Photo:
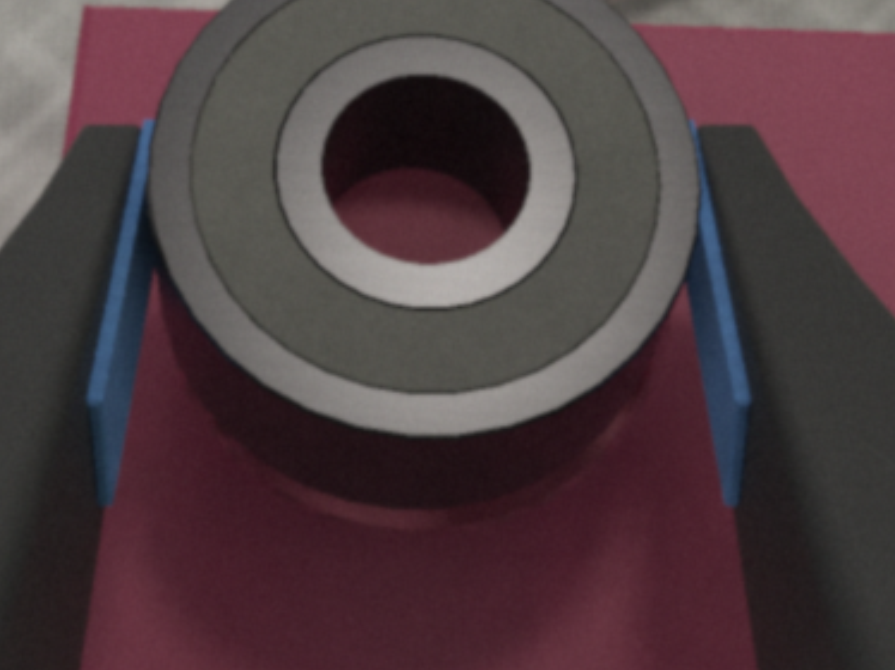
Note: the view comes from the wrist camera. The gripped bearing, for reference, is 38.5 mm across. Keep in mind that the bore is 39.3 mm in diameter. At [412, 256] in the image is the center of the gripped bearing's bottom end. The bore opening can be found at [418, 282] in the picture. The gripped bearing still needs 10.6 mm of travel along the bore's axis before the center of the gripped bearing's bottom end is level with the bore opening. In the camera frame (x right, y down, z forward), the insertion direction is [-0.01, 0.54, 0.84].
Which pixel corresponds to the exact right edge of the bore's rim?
[661, 291]

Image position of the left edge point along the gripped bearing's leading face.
[158, 242]

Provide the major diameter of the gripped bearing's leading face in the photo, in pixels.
508 px

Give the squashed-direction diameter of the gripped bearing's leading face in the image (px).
471 px

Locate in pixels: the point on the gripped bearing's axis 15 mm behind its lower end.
[425, 169]

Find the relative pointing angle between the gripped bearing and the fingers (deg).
61.9 deg

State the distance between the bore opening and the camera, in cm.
16.6 cm

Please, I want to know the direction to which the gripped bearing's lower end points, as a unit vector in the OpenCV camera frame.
[-0.06, 0.54, 0.84]

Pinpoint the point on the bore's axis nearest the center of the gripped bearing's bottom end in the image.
[420, 228]

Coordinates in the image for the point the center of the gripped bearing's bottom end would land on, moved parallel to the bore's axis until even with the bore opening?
[411, 309]

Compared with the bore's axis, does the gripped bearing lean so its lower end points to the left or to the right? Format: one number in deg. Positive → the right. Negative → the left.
-2.8

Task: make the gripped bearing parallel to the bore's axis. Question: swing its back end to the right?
no

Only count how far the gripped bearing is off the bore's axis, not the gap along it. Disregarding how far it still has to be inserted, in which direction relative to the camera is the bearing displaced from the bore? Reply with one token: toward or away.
toward

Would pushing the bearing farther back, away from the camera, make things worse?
No

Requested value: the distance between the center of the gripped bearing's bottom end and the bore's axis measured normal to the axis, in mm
2 mm
